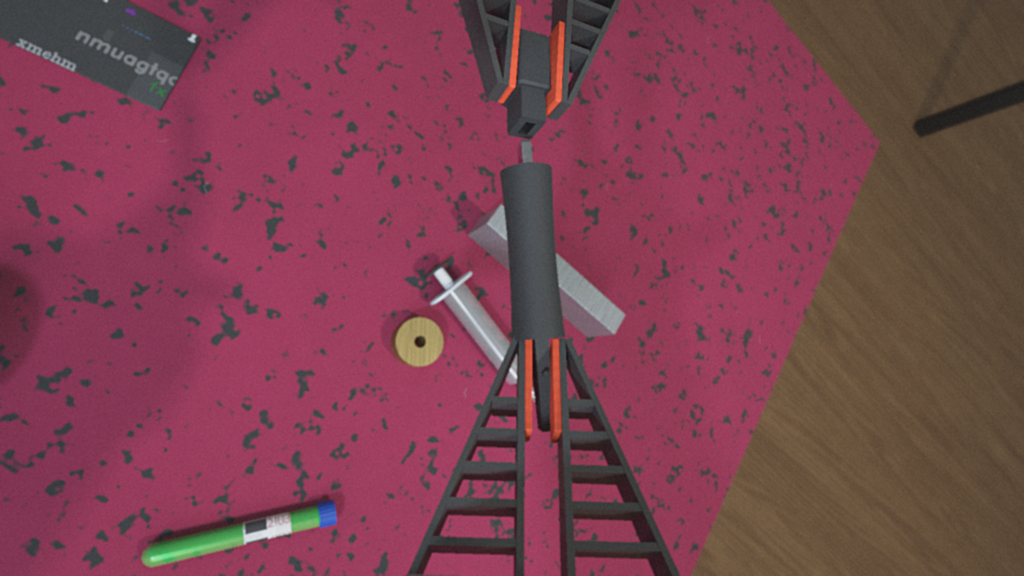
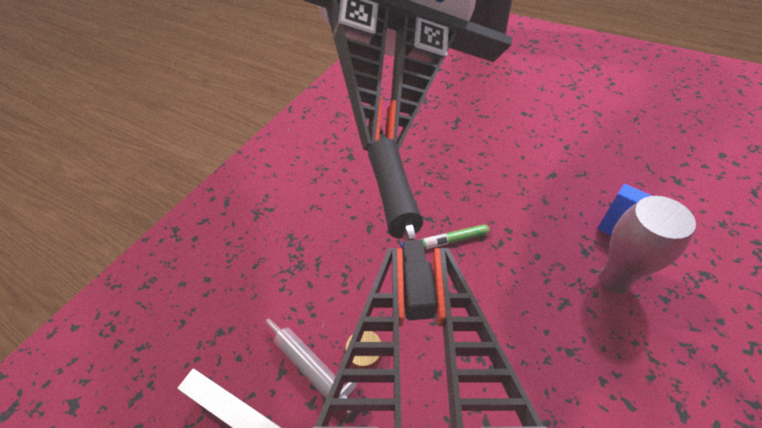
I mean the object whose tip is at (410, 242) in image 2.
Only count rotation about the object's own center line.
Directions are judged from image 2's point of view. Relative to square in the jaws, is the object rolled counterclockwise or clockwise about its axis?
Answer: Counterclockwise
